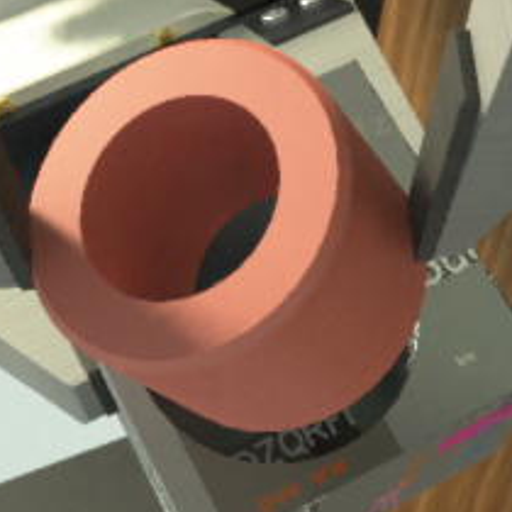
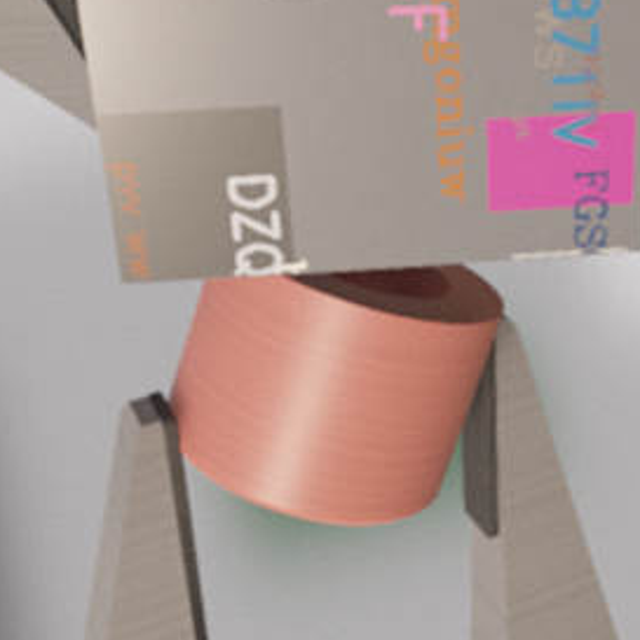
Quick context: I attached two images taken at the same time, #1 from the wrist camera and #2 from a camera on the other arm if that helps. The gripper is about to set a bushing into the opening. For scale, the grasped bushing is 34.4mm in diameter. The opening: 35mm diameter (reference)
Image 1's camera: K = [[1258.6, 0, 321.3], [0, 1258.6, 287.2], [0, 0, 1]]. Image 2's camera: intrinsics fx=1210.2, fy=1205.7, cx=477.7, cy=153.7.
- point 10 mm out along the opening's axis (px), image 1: (275, 293)
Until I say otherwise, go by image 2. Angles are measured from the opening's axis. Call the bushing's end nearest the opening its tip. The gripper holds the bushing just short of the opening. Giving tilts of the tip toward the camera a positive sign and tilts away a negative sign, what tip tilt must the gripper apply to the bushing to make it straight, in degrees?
+10°
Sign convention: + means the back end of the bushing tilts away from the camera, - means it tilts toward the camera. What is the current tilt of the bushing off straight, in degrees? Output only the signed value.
-10
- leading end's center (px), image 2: (366, 260)
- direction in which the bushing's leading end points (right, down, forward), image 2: [0.32, -0.93, -0.17]
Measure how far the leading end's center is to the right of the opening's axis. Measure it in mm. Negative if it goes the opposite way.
+0.4
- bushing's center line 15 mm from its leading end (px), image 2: (328, 375)
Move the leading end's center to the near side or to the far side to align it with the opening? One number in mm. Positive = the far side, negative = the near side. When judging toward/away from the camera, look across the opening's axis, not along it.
0.0
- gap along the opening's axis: 13.5 mm
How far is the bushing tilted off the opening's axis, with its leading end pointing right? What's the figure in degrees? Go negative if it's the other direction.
+21
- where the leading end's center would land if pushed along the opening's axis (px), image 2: (359, 154)
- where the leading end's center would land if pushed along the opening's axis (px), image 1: (278, 321)
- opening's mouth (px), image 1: (275, 322)
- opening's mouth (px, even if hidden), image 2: (355, 155)
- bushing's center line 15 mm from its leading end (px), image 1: (222, 233)
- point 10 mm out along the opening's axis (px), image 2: (360, 234)
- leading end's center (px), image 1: (279, 281)
